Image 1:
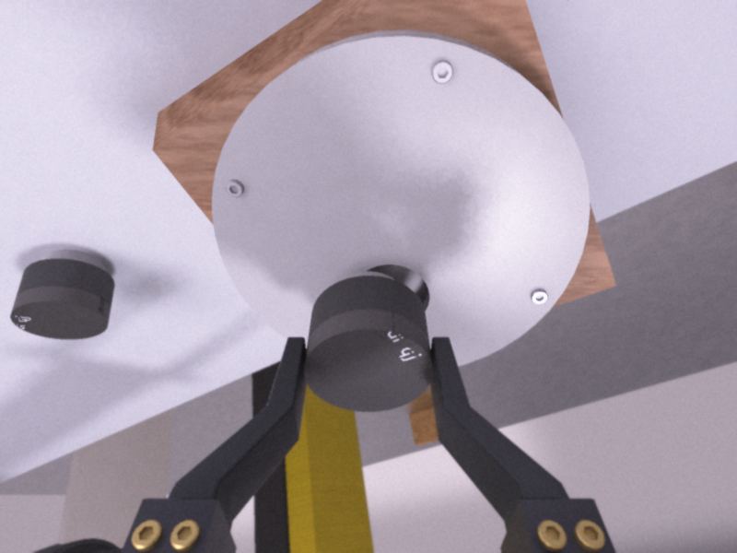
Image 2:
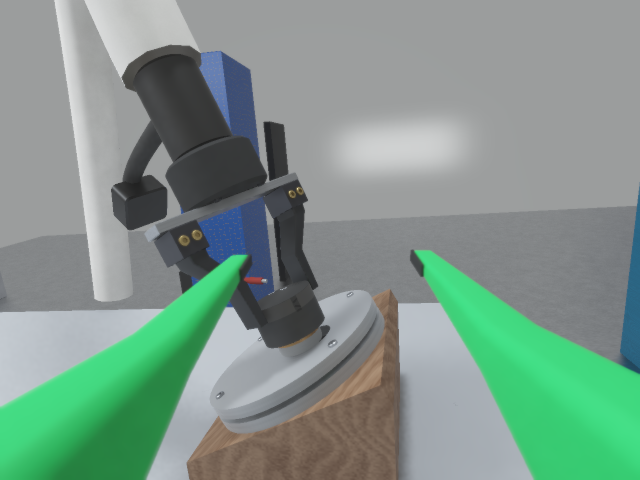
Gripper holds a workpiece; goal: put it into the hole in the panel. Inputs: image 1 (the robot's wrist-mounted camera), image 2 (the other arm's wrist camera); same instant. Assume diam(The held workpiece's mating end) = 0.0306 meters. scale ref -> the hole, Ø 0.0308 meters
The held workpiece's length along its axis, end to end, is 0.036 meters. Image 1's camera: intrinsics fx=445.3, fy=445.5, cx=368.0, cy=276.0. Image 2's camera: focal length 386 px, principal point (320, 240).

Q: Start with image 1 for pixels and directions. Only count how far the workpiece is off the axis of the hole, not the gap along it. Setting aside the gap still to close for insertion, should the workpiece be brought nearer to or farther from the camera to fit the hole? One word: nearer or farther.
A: nearer

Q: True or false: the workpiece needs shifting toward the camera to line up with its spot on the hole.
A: True

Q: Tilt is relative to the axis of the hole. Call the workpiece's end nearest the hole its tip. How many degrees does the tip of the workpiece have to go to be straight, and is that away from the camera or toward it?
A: 5°, away from the camera

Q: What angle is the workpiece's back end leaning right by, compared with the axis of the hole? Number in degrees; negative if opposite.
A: 5

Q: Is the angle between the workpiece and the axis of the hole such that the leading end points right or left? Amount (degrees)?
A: 5 degrees left
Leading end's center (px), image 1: (368, 300)
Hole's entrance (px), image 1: (390, 297)
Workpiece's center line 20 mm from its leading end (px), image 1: (368, 338)
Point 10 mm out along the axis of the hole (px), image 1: (389, 313)
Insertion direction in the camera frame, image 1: [0.08, -0.56, 0.83]
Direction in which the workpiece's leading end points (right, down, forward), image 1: [0.00, -0.63, 0.77]
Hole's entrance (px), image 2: (310, 338)
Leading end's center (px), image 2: (302, 344)
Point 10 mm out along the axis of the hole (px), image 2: (303, 326)
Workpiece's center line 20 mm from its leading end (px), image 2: (289, 317)
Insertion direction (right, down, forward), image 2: [0.51, 0.85, 0.11]
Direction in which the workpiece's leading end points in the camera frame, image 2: [0.41, 0.91, 0.12]
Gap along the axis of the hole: 1.9 mm
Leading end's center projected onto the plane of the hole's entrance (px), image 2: (303, 346)
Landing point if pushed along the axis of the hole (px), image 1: (368, 297)

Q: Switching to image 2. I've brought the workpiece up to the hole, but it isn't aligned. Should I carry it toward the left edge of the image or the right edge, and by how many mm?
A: The right edge, 6.8 mm

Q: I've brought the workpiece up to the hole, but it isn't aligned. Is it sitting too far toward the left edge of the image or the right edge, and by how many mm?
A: The left edge, 6.8 mm

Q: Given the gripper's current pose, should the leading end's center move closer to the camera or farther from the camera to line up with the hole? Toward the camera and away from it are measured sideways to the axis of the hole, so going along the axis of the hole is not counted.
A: Farther

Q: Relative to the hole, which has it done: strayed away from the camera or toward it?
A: toward
